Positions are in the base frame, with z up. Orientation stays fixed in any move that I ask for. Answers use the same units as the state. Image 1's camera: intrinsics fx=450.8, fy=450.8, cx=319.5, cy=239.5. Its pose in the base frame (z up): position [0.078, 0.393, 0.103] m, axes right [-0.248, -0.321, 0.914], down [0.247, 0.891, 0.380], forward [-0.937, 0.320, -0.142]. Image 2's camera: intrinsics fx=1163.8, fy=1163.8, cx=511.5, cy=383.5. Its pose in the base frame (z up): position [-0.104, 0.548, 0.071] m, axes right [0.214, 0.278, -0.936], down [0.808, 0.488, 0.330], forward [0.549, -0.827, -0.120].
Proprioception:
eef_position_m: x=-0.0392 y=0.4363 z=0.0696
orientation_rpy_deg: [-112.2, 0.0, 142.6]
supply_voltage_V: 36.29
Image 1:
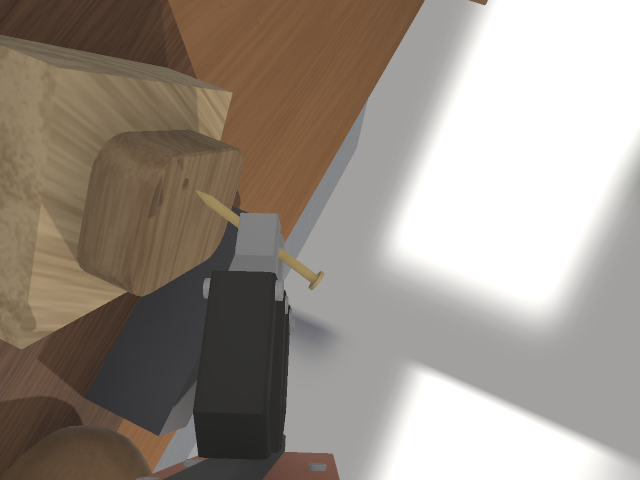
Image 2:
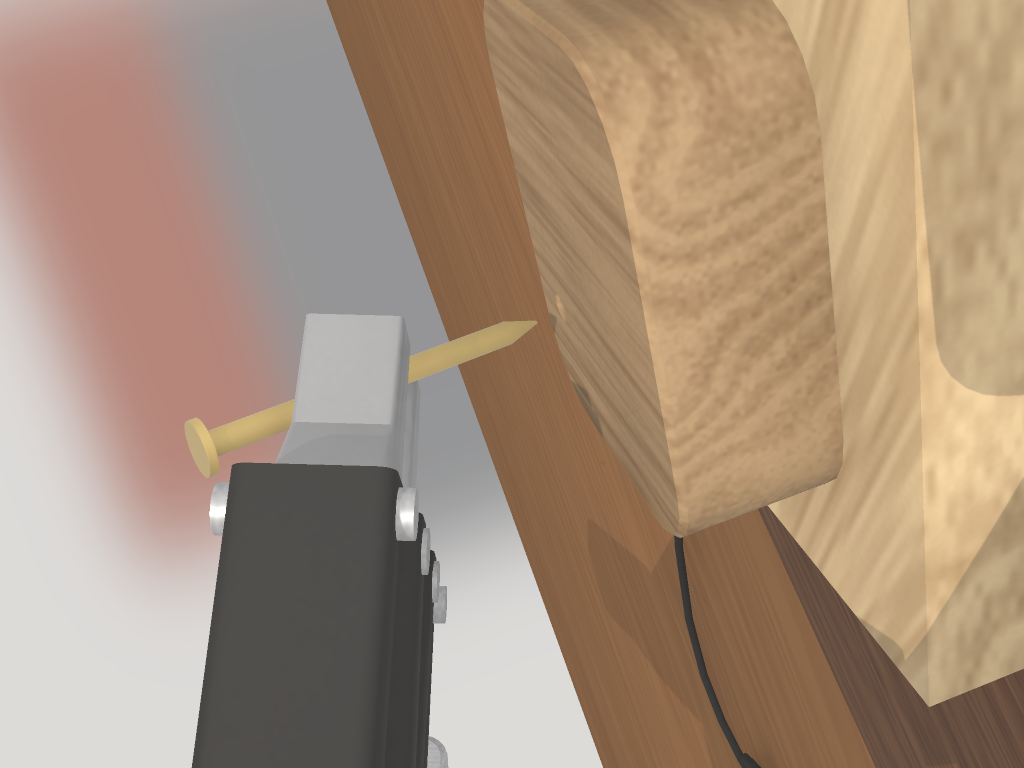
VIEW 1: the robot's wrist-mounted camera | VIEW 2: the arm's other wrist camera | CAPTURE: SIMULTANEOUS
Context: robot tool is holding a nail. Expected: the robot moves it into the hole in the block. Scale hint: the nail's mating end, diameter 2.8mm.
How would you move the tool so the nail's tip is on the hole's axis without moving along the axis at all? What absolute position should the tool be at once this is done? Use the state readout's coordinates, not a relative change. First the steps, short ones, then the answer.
Now at x=-0.0392 y=0.4363 z=0.0696
Move by x=-0.0005 y=-0.0005 z=0.0000
x: -0.0392 - 0.0005 = -0.0397
y: 0.4363 - 0.0005 = 0.4358
z: 0.0696 + 0.0000 = 0.0696
Final answer: x=-0.0397 y=0.4358 z=0.0696

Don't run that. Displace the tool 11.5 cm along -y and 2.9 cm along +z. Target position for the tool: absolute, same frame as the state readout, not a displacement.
x=-0.0392 y=0.3213 z=0.0986
